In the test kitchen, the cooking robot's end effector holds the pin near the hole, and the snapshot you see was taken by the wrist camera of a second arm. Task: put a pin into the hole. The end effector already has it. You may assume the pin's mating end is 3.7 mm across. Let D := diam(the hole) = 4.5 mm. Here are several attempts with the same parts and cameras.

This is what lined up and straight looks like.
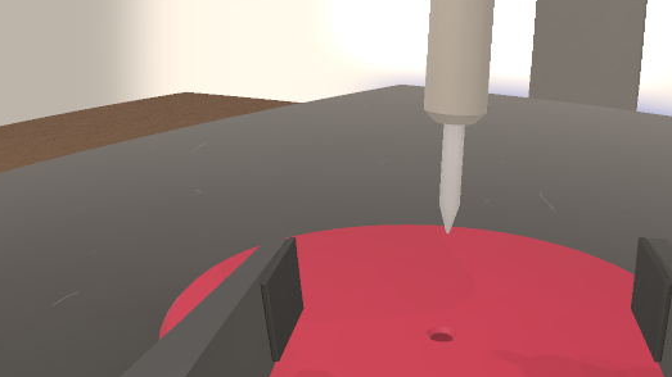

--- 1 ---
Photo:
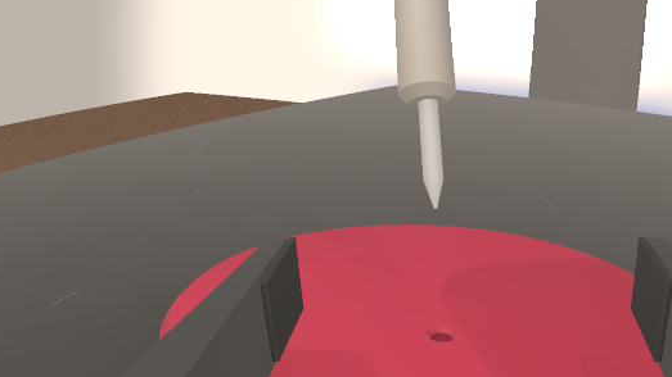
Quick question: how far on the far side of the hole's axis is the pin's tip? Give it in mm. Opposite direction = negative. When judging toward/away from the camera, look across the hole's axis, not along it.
-0.1
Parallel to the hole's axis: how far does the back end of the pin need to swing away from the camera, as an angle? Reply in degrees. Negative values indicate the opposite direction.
-29
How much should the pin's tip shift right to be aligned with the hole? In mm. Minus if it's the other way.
2.5
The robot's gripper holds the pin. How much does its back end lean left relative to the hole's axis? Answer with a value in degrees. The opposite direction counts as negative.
8

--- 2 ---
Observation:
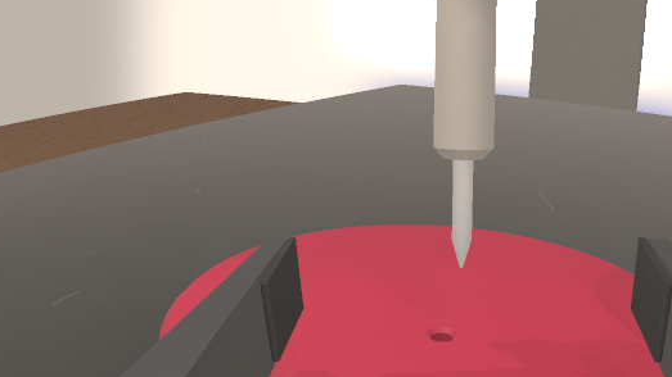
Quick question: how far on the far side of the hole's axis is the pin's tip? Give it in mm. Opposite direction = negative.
0.9
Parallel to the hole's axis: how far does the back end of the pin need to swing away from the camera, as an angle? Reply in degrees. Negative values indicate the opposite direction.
-7
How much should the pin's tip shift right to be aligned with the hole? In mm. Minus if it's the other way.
-2.9
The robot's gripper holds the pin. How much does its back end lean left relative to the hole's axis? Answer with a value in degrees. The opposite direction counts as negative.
3

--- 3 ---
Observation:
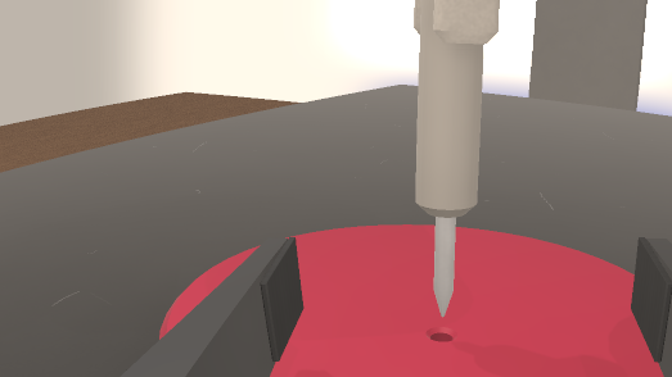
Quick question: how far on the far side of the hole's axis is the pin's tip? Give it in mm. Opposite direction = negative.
-1.8
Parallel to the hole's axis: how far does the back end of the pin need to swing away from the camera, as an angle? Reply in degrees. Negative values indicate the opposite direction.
-1
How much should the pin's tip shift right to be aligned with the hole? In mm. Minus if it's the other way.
0.0
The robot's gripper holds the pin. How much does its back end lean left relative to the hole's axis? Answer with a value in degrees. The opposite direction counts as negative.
2

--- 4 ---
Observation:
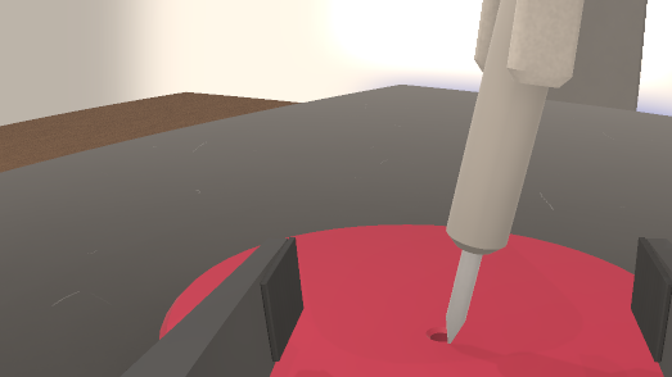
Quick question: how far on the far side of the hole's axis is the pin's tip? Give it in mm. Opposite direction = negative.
-3.9
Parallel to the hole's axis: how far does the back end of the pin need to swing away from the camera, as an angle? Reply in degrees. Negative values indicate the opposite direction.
3
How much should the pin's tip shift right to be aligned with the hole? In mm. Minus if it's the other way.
-1.6
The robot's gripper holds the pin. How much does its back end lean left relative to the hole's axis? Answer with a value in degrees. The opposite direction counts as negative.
-9
